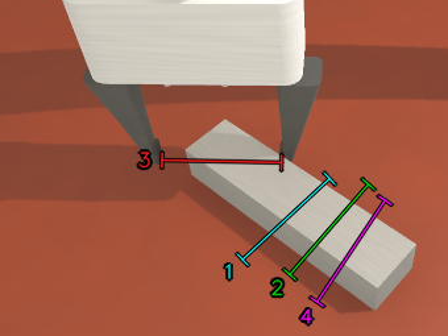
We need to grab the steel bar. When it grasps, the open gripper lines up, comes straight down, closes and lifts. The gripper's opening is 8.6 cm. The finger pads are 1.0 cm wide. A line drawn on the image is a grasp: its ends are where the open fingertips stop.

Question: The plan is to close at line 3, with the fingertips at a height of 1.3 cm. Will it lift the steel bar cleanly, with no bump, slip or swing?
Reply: No.
